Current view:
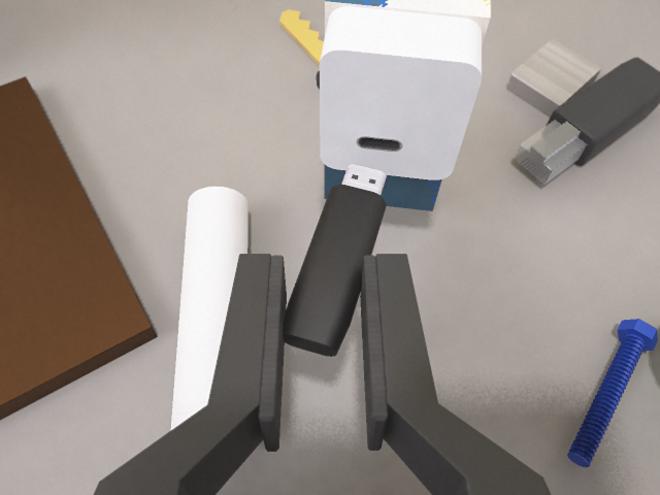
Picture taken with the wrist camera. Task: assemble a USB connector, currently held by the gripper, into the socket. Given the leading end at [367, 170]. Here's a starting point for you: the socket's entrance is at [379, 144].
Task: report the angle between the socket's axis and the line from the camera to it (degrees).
49

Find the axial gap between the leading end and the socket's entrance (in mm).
5.4

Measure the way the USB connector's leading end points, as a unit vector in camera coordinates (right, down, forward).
[0.28, -0.83, 0.48]

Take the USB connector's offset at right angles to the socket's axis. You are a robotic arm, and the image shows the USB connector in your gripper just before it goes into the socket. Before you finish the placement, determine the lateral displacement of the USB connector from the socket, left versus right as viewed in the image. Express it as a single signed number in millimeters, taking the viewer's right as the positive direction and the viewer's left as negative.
-1.8 mm

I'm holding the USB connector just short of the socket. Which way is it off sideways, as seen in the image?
Left.

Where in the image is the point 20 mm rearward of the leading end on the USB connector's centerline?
[340, 250]

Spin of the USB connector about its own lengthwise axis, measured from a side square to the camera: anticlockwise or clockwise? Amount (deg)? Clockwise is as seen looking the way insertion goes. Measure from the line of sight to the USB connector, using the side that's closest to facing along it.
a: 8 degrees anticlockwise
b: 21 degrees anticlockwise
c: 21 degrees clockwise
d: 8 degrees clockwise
a

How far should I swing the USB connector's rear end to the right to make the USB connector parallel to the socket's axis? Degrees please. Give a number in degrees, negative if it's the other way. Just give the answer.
+9

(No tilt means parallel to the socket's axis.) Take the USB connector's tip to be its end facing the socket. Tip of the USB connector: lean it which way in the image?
Left

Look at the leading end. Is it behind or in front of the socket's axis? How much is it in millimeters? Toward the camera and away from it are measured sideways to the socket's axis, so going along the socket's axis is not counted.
2.4 mm behind

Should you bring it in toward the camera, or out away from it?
In toward the camera

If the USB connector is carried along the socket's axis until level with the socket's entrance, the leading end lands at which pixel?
[369, 150]

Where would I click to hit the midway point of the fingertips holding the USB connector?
[323, 275]

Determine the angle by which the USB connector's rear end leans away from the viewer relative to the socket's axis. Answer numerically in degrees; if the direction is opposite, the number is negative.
0

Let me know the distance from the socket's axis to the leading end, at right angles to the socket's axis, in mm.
3.0
